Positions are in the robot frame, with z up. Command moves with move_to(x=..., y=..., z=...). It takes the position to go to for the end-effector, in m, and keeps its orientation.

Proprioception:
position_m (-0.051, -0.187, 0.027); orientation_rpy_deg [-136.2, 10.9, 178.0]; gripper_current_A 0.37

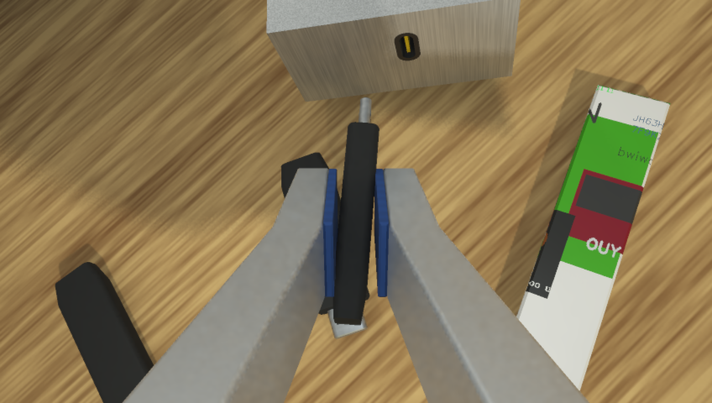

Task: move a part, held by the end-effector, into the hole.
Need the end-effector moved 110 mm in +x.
move_to(x=0.059, y=-0.187, z=0.027)
